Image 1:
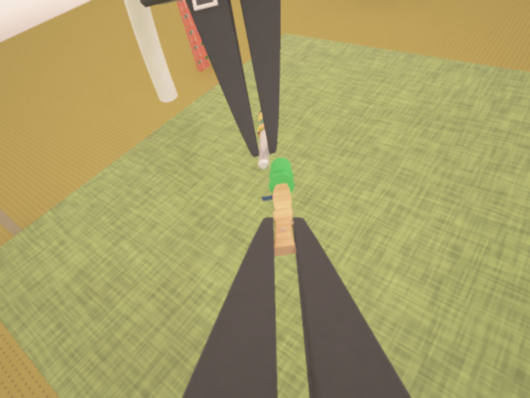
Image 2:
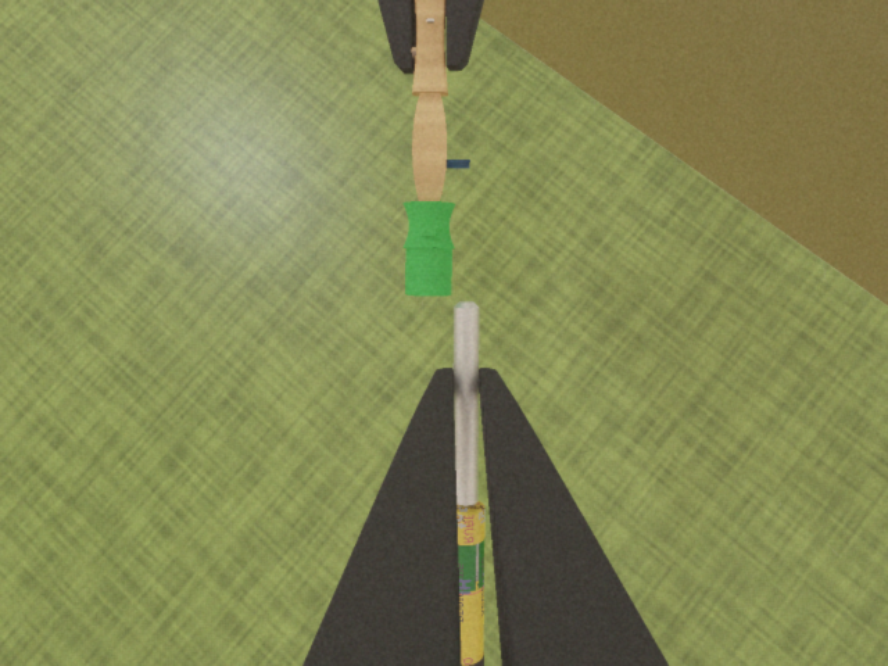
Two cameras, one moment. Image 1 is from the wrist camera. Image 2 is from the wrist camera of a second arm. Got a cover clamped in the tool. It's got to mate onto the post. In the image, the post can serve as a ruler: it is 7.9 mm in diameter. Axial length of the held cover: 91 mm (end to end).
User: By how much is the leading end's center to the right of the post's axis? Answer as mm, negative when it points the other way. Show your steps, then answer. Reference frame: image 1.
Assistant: Leading end at (280, 166), post at (263, 165)
Gap along the axis ≈ 2.1 mm
Pushed straight on, it lands at (280, 165)
Its miss has a component of 17.1 px right
Scale that way ≈ 1.45 px/mm
Offset = 17.1 / 1.45 = 11.8 mm
Answer: +11.8
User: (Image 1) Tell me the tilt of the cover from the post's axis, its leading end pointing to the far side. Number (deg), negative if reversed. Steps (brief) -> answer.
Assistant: Leading end at (280, 166)
50 mm back along its center line: (282, 204)
If it were straight, that would be at (283, 204)
The difference has a component of 0.3 px to the far side
At about 1.53 px/mm, that's 0.3 / 1.53 = 0.2 mm
Its tail end leans asin(0.2 / 50) = 0° that way
Answer: 0
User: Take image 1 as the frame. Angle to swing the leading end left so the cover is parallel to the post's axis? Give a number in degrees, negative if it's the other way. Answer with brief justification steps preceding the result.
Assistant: Leading end at (280, 166)
50 mm back along its center line: (282, 204)
If it were straight, that would be at (283, 204)
The difference has a component of 1.0 px left
At about 1.78 px/mm, that's 1.0 / 1.78 = 0.6 mm
Its tail end leans asin(0.6 / 50) = 1° that way, so its leading end points right
Answer: +1
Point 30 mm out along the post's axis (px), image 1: (263, 185)
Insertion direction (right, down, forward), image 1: [0.01, -0.50, 0.87]
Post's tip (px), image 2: (466, 302)
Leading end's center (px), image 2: (428, 295)
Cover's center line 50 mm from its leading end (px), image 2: (429, 126)
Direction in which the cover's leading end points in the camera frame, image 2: [-0.01, 0.99, 0.12]
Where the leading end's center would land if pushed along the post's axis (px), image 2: (428, 301)
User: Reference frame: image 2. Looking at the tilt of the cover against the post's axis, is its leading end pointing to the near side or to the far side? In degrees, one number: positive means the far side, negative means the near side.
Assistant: 0
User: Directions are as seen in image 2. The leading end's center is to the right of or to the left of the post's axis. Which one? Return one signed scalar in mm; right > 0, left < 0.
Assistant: -11.6
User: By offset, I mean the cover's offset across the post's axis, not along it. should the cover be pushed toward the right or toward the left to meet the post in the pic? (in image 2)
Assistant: toward the right
